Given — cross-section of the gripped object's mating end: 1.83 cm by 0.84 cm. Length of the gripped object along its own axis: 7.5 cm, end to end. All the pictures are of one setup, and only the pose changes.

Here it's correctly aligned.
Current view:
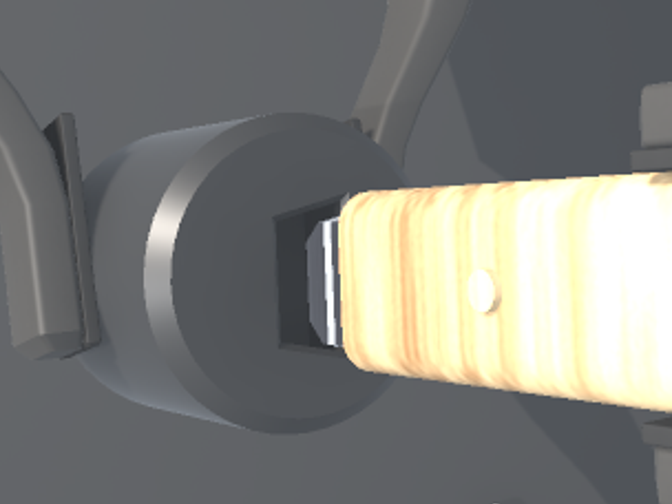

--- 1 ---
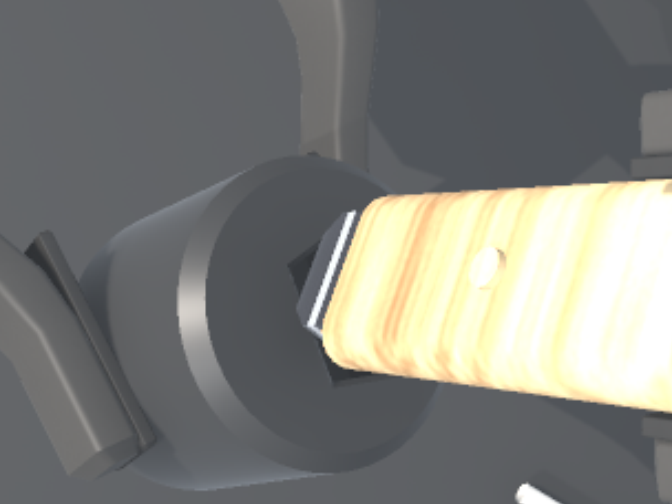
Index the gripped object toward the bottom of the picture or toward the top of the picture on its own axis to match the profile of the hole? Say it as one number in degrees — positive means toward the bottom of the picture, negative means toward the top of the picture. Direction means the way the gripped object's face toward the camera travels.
39.9
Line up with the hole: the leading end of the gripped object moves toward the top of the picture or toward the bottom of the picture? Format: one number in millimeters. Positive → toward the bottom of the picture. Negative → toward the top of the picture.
4
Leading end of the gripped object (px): [328, 279]
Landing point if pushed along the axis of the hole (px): [318, 283]

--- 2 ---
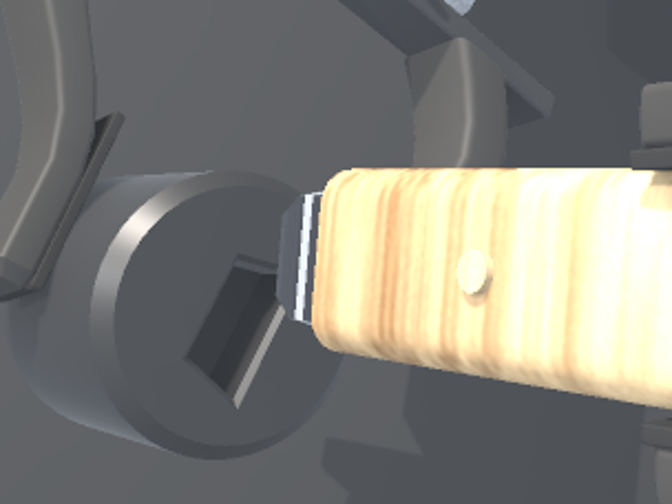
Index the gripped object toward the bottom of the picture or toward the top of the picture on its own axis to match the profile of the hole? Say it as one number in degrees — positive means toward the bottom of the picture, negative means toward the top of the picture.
-25.2
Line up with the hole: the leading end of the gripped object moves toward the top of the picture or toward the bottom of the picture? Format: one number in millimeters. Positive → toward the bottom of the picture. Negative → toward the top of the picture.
9
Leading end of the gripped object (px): [299, 256]
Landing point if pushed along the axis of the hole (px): [200, 251]

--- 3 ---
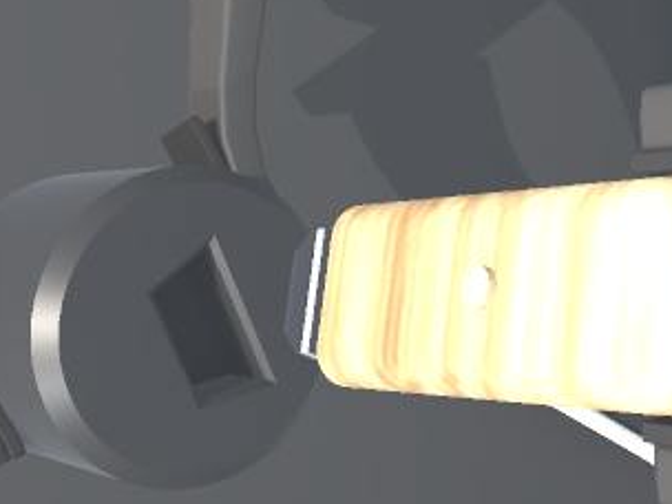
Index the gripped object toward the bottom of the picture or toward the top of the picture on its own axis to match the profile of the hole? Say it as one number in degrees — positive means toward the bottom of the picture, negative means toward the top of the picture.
34.8
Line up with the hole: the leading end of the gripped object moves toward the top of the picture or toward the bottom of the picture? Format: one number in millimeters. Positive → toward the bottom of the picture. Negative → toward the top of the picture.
5
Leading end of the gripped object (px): [309, 295]
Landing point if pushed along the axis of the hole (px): [256, 291]

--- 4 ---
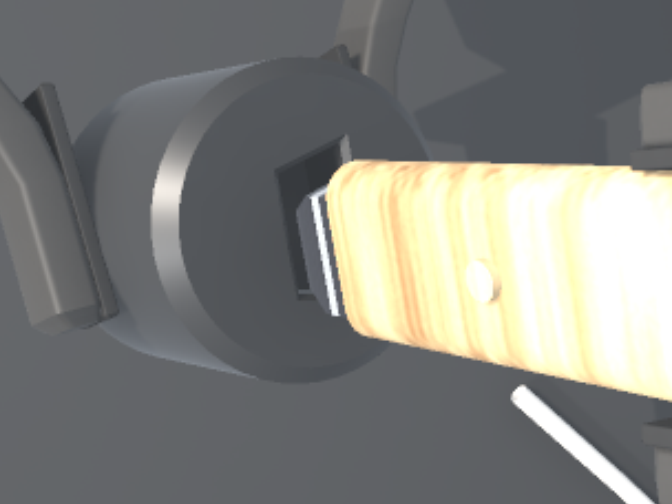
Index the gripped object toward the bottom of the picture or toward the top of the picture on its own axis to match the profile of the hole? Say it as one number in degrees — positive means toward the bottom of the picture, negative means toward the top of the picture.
-1.3
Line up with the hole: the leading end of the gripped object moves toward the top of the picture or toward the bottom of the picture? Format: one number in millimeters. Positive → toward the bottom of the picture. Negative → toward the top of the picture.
-2
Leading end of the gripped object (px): [322, 244]
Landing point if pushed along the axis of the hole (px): [321, 243]

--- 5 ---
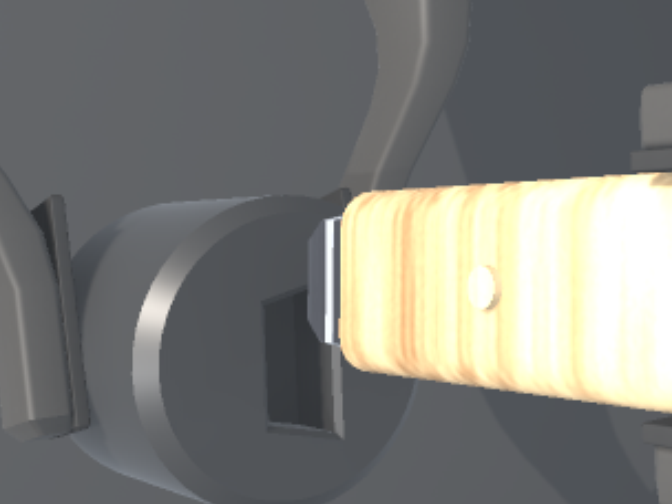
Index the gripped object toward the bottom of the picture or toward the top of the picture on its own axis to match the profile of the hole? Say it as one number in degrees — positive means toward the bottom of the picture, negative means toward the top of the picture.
3.4
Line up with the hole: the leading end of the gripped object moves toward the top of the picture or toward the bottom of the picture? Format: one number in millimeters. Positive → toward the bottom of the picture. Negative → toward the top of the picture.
10
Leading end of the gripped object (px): [328, 279]
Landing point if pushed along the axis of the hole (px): [306, 279]

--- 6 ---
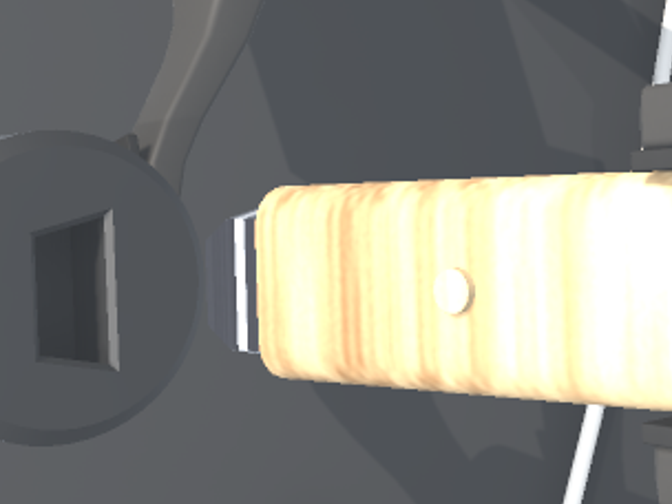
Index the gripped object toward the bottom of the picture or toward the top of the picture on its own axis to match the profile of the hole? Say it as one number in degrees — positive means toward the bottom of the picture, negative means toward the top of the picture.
0.0
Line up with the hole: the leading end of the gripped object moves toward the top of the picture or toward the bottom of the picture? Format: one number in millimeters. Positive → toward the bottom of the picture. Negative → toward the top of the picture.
2
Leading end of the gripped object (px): [226, 280]
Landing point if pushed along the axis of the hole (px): [101, 278]

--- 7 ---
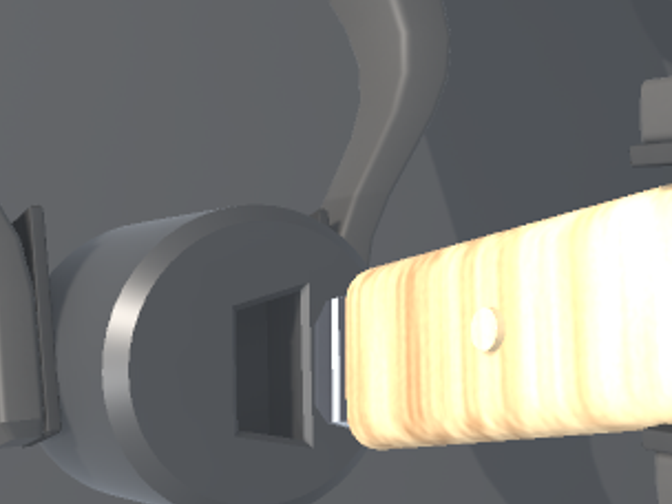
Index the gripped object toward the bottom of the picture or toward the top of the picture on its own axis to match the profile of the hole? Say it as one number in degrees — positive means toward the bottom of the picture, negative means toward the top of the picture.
4.9
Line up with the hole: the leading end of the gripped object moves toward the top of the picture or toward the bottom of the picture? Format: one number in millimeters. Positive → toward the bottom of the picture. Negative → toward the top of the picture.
1
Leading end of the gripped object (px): [335, 365]
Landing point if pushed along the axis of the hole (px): [292, 364]
